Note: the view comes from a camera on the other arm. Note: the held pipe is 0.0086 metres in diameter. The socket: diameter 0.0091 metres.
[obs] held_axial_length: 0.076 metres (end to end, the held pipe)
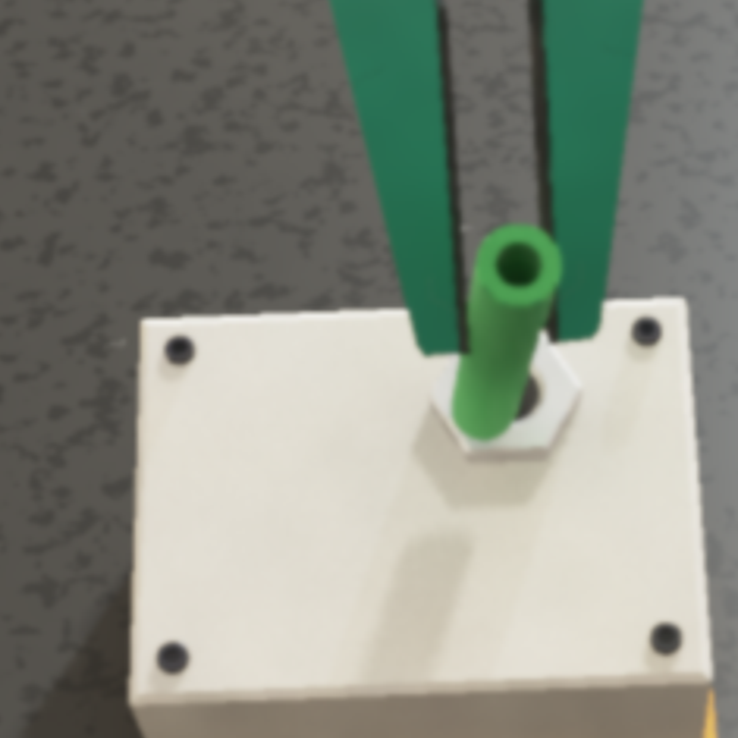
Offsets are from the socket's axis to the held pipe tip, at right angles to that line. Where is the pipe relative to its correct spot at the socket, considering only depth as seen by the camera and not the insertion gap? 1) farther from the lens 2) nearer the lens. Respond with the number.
2

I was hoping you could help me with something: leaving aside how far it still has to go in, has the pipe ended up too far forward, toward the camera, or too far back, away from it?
forward

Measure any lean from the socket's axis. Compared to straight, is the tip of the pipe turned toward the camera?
No

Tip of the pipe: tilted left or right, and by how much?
Left by 4°

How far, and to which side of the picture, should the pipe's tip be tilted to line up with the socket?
4° to the right

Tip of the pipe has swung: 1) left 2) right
1

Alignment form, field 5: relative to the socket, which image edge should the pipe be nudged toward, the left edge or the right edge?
Right edge

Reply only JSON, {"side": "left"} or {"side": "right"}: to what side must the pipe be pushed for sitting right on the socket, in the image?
{"side": "right"}
